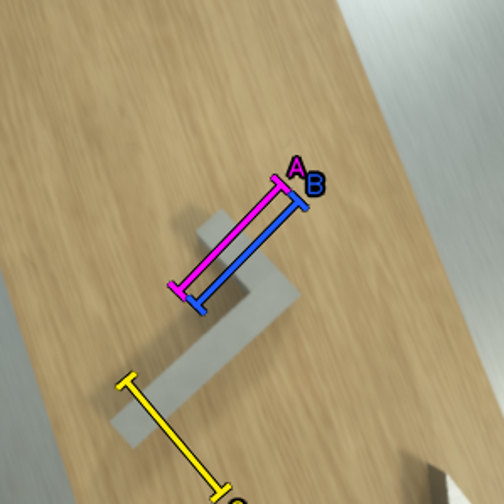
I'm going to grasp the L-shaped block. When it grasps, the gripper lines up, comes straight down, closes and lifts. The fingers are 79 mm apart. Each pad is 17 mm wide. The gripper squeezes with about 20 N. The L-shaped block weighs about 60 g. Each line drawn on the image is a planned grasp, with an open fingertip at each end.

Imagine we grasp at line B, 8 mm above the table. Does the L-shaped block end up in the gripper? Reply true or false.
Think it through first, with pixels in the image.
Open fingertips: (196, 305) and (298, 201)
Way in: clear.
The fingers overlap it by 17 mm from their tips.
Width at the pads: 19 mm
Once gripped, the pads press on it head-on.
Weight: about 60 g
Center of mass: (215, 328), 39 mm horizontally from the middle of where it's gripped
The pads can hold that.
Answer: true
